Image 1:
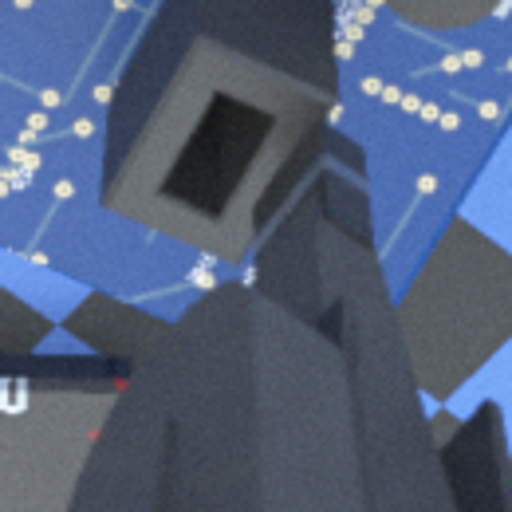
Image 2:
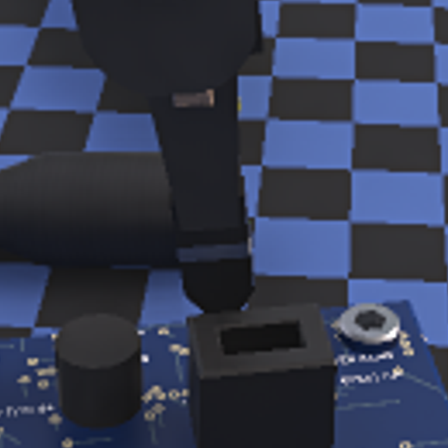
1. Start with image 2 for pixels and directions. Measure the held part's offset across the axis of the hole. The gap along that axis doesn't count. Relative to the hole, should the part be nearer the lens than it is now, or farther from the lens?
Nearer

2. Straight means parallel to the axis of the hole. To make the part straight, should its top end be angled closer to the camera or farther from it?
It should be angled farther from the camera.

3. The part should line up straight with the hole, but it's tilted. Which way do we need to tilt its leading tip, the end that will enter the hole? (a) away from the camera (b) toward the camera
b

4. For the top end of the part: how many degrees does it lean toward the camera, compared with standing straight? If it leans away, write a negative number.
+4°

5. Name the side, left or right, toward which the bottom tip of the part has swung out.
right

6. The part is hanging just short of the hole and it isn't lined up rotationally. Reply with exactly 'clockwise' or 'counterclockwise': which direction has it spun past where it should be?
clockwise

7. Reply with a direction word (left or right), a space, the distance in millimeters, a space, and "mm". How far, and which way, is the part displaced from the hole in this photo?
left 3.3 mm
